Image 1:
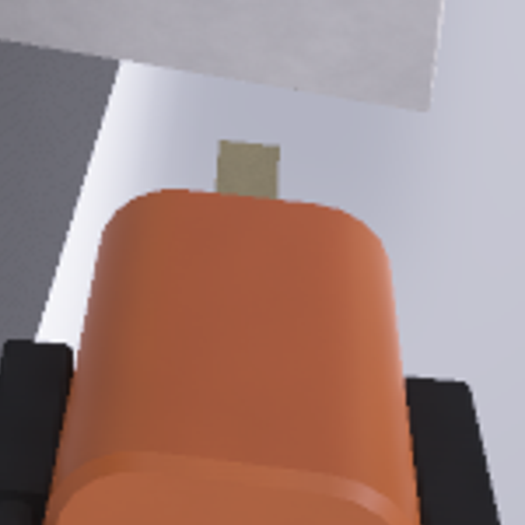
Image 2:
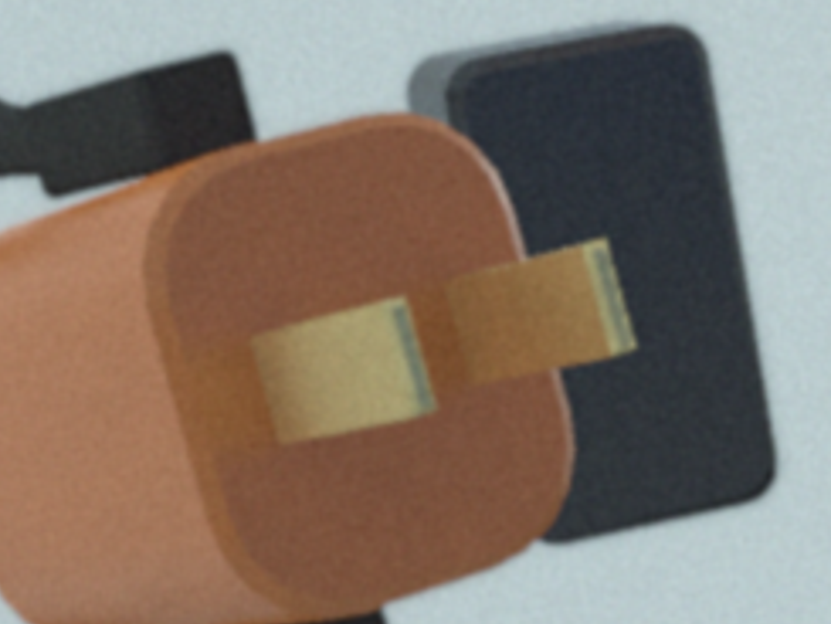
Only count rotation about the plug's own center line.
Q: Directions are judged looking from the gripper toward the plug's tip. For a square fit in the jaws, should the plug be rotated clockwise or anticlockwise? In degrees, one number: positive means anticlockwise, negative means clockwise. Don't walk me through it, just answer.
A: 0.0

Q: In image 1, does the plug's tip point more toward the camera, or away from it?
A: away

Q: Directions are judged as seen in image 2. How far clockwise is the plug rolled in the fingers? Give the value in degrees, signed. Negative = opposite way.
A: 0.0
